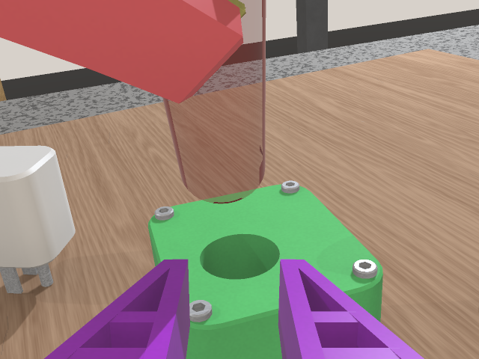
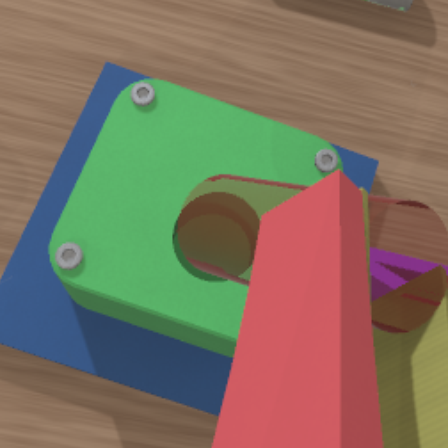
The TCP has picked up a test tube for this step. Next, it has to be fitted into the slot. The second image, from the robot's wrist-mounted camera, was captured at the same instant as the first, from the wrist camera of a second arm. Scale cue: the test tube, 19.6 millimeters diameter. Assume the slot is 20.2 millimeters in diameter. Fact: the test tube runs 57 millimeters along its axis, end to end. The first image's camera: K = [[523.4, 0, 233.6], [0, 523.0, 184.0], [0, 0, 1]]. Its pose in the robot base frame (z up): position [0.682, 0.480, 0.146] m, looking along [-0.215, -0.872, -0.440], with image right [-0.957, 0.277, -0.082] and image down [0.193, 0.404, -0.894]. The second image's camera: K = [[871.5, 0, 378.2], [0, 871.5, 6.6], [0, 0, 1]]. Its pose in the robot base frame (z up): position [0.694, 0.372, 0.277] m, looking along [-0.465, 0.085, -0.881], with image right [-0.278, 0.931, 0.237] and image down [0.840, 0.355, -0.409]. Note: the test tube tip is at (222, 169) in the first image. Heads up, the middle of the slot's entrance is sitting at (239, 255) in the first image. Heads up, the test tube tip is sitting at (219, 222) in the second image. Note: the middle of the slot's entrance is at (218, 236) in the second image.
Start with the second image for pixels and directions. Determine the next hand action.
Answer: Swing the test tube's tail end 26 degrees left and 15 degrees up in the image, pivoting on its leading end. Shift the test tube 1.3 mm right and 1.6 mm up in the image. Then guide it straight in.
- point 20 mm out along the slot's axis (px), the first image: (233, 184)
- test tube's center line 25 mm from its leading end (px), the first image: (214, 95)
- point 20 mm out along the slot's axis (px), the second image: (225, 218)
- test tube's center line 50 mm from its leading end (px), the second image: (374, 258)
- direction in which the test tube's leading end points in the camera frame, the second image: [-0.63, 0.08, 0.77]
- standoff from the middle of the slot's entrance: 23.7 mm
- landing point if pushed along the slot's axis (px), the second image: (211, 242)
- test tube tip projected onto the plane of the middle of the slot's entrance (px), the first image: (231, 255)
